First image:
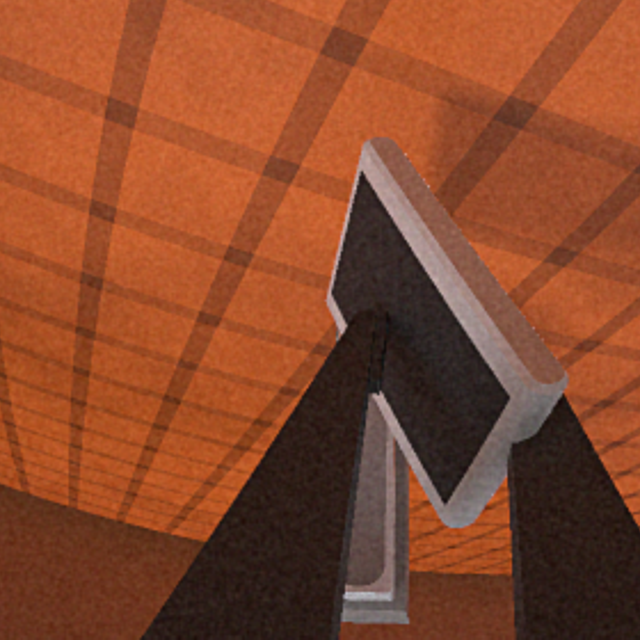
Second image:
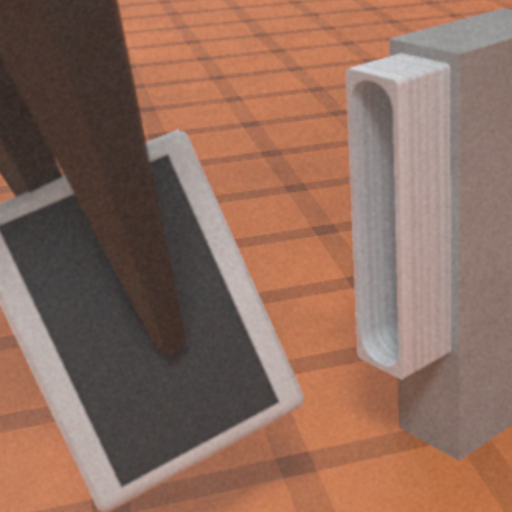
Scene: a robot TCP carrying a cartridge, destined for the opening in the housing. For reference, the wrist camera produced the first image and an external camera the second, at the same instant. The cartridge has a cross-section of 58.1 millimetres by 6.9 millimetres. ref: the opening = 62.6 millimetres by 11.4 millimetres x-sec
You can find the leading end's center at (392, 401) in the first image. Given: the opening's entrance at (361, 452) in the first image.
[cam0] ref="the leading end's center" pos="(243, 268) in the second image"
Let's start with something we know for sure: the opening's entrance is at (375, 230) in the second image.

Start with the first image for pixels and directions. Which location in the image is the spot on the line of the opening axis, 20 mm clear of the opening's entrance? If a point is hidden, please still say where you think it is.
(353, 420)
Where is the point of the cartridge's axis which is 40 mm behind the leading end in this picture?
(448, 252)
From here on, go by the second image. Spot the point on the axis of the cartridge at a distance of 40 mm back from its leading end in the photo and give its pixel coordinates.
(43, 364)
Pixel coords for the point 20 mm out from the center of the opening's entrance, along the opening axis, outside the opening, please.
(301, 262)
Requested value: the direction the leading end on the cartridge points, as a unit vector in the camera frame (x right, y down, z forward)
[0.84, -0.40, 0.36]
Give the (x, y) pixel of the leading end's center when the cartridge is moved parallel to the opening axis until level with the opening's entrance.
(348, 224)
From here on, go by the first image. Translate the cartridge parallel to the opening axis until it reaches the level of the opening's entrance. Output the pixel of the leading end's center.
(397, 448)
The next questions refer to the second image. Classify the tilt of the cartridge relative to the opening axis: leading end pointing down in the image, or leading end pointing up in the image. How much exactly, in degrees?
Up, 3°
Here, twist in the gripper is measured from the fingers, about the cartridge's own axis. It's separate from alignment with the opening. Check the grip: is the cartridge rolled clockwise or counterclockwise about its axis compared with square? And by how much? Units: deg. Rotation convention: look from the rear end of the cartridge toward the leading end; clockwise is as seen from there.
Counterclockwise, 29°
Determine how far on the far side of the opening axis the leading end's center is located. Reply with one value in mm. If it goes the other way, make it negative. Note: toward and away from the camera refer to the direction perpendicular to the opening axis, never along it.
7.5
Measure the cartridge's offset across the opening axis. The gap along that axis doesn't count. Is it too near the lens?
No
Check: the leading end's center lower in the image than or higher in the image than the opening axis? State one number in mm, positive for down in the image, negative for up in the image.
-3.2
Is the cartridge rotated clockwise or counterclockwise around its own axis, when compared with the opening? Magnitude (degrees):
Counterclockwise, 25°
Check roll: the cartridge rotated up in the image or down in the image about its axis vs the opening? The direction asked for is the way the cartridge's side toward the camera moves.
Up
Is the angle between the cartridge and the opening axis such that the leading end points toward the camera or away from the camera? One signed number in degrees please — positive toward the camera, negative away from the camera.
19
